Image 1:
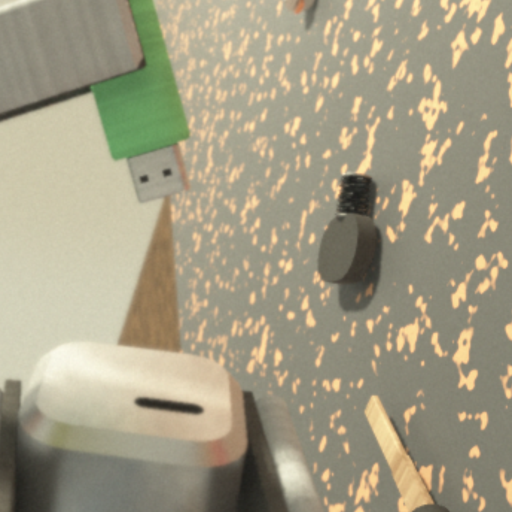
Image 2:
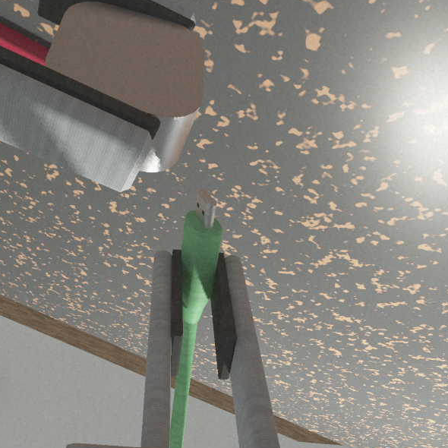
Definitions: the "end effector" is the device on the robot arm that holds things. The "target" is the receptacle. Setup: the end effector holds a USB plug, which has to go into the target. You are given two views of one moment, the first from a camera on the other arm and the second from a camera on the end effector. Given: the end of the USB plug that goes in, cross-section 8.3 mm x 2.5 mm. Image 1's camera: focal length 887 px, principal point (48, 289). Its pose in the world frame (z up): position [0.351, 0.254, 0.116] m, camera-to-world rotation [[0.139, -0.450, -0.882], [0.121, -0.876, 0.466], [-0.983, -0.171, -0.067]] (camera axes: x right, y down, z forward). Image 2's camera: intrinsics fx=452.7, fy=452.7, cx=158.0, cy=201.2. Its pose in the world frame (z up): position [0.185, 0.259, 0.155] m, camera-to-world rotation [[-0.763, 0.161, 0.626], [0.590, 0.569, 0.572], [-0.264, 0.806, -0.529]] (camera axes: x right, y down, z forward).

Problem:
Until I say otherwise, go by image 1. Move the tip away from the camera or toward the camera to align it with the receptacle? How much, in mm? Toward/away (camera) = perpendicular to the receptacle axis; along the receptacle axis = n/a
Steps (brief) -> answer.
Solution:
Image 1: tip at (164, 196), receptacle at (169, 405)
Image 2: tip at (206, 196), receptacle at (101, 101)
Let g be the gap along the axis, d the offset away from image 1's camera, and s the offset to the right in image 1
s ≈ -3.9 mm
In image 1 it looks 29.8 mm out along the axis: 0.87 g + 0.49 d + 0.01 s = 29.8
In image 2 it looks 29.0 mm across the axis (right is positive): 1.0 d + 0.04 s = 29.0
Solving: g = 17.9 mm, d = 29.2 mm
Answer: 29.2 mm toward

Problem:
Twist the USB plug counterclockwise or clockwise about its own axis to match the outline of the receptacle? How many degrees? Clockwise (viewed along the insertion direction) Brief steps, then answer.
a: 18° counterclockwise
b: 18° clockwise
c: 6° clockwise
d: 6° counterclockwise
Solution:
Across its tip, its midline runs from (139, 203) to (190, 189)
Matched to the receptacle, that would run from (137, 204) to (192, 188)
So it's rolled about 18° clockwise
Answer: a

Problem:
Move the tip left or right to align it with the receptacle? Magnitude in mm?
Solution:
3.9 mm right

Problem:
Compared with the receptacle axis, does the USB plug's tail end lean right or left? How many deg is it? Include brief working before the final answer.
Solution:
Tip at (164, 196)
10 mm back along its center line: (145, 129)
If it were straight, that would be at (172, 128)
The difference has a component of 27.0 px left
At about 7.02 px/mm, that's 27.0 / 7.02 = 3.8 mm
Its tail end leans asin(3.8 / 10) = 22° that way, so its tip points right
Answer: 22° left

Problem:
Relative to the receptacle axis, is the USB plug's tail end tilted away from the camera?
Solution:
Yes

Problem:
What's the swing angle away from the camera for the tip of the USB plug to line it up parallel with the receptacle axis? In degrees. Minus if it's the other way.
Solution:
12

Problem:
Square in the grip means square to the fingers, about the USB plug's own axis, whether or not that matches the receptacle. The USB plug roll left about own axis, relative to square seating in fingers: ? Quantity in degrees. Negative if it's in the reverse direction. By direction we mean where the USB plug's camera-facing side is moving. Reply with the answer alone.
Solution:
18
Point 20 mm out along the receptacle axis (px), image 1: (189, 252)
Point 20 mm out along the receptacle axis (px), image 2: (90, 164)
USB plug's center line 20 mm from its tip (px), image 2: (198, 262)
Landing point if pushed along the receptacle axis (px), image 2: (234, 146)
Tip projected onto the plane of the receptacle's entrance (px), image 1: (151, 309)

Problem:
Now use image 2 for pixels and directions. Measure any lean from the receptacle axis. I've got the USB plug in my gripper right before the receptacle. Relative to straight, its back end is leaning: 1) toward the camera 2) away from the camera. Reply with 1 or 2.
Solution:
1

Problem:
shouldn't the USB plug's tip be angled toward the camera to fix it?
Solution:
yes
